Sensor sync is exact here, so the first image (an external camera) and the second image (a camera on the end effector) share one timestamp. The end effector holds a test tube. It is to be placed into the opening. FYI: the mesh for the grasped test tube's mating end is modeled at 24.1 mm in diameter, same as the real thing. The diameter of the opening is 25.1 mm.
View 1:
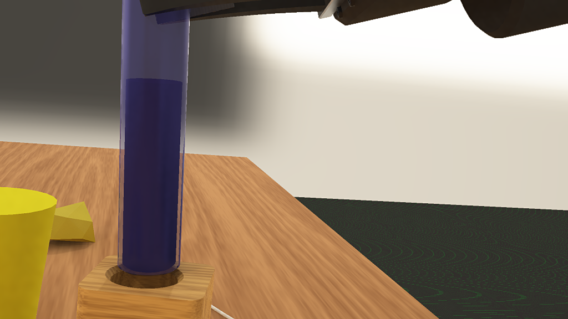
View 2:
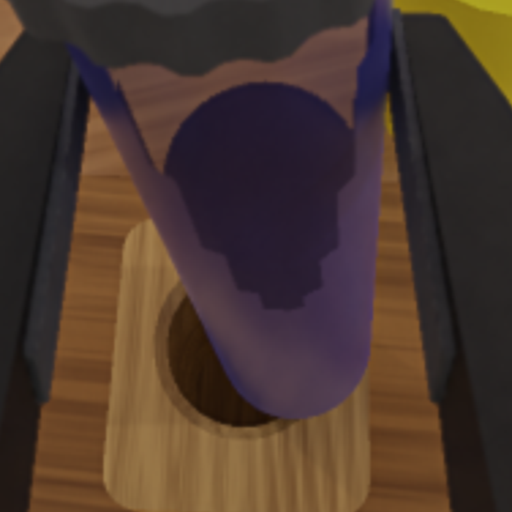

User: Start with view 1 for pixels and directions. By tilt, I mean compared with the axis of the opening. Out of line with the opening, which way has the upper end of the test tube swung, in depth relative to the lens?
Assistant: Toward the lens

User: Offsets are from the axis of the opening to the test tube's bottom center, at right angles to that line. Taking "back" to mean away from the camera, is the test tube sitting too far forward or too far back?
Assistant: too far back

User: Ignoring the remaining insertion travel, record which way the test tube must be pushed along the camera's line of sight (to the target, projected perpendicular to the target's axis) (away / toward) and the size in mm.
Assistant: Toward, 8 mm

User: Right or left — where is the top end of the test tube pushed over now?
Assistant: It is pushed over to the left.

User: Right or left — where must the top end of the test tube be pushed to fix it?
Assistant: It must be pushed to the right.
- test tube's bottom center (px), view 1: (149, 265)
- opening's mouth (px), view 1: (145, 274)
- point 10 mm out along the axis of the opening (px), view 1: (146, 249)
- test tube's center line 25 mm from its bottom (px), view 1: (150, 204)
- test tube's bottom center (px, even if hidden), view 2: (295, 339)
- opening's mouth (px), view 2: (243, 341)
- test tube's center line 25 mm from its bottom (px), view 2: (286, 297)
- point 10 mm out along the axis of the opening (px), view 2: (241, 329)
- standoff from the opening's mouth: 1 mm
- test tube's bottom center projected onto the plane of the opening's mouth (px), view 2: (295, 340)
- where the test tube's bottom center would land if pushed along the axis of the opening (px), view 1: (148, 267)
